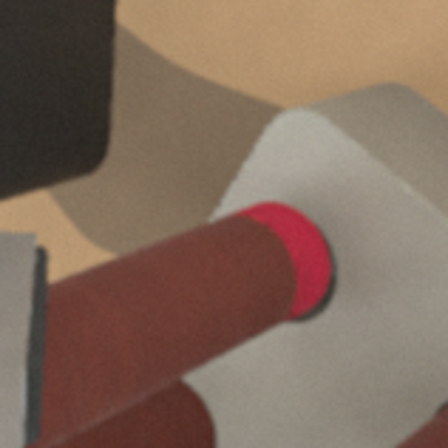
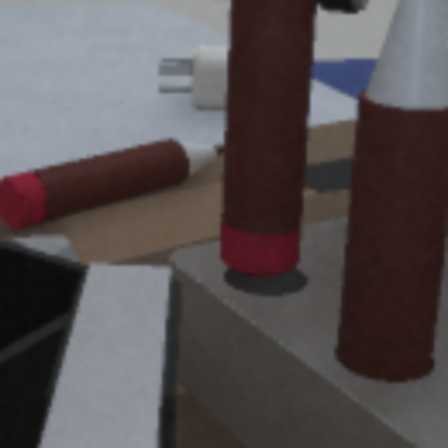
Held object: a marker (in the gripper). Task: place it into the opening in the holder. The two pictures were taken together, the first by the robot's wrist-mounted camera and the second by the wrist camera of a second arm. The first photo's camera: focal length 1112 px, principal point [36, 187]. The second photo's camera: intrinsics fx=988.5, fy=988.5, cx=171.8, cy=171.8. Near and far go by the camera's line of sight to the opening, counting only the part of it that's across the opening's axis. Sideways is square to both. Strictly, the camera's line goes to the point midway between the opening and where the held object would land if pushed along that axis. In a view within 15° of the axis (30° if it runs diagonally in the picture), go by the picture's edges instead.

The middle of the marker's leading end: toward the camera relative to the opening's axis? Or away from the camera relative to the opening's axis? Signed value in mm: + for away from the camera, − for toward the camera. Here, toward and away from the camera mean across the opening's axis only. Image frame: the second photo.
2.2

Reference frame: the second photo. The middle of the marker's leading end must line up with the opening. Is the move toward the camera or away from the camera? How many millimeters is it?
toward, 2.2 mm
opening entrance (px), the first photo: [282, 265]
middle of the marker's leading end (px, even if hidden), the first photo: [280, 256]
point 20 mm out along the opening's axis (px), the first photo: [210, 299]
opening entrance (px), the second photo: [265, 277]
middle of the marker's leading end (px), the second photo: [259, 261]
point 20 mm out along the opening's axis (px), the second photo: [270, 196]
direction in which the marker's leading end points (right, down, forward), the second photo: [-0.02, 0.95, 0.31]
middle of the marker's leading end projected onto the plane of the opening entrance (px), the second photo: [258, 273]
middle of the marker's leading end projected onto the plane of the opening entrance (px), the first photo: [290, 252]
